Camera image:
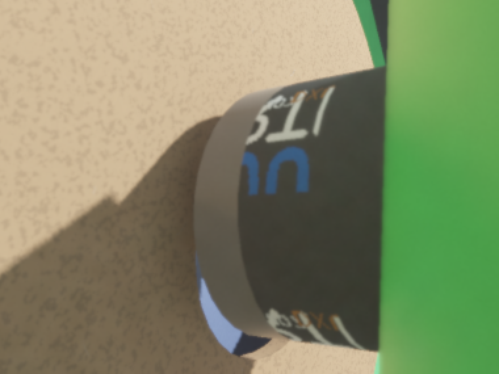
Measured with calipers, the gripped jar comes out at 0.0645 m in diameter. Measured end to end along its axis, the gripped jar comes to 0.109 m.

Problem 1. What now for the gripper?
Tilt the gripped jar's tail end 3° toward the bottom of the picture, pivoting on its leading end. Move the gripped jar 7 mm toward the bottom of the picture and 17 mm further from the camera. Then guide it straight in.
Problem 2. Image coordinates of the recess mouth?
(276, 228)
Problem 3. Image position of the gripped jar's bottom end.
(272, 202)
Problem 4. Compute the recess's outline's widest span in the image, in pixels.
241 px
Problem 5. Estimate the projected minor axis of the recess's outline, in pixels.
131 px
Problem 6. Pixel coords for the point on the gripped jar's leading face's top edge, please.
(276, 100)
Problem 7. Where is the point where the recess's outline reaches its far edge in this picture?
(328, 228)
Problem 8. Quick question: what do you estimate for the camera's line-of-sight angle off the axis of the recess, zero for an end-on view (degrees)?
55°
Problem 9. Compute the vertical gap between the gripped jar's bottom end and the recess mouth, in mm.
10 mm
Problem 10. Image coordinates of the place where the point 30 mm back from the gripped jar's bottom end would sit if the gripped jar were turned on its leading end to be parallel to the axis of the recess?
(369, 203)
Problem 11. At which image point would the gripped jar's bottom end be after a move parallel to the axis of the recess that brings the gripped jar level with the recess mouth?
(245, 201)
